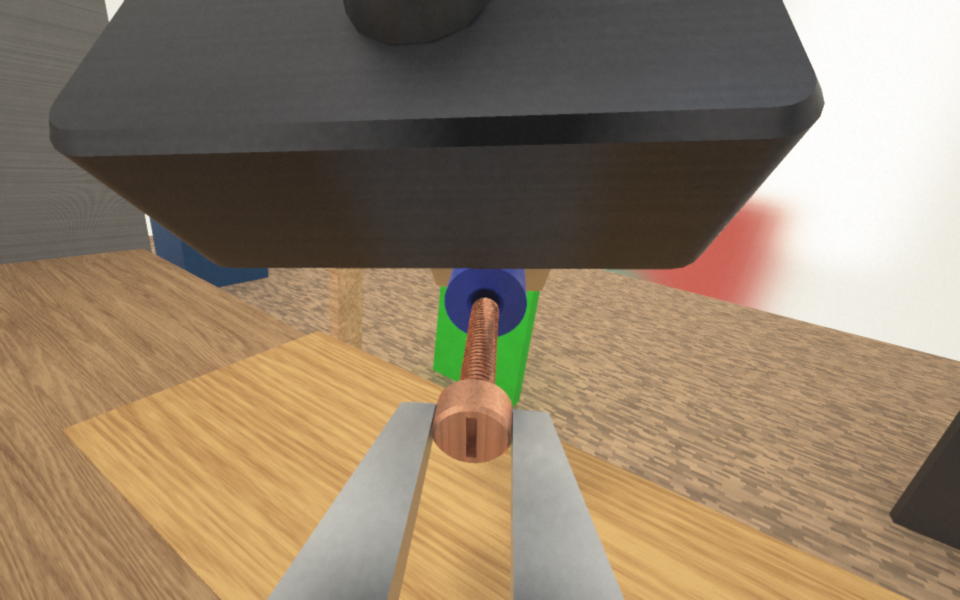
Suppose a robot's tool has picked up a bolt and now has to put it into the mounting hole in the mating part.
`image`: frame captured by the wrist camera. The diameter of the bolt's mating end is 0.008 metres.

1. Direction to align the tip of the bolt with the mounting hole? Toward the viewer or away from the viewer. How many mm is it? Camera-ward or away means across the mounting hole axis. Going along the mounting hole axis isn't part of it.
Toward, 2 mm
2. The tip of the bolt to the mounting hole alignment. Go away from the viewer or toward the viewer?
Toward
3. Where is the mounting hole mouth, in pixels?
[485, 304]
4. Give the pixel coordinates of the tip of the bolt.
[485, 309]
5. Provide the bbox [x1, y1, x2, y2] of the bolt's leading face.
[472, 297, 498, 320]
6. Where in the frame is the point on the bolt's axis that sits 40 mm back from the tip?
[474, 408]
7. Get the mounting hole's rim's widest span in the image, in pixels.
30 px
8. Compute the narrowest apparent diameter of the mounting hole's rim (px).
26 px
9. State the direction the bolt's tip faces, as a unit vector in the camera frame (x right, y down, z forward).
[0.07, -0.48, 0.87]
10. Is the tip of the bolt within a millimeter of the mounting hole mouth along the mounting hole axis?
Yes
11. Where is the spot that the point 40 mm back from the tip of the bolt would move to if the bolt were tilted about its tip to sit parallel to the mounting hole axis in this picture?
[473, 409]
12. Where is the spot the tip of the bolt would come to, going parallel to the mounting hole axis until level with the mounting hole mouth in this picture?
[485, 309]
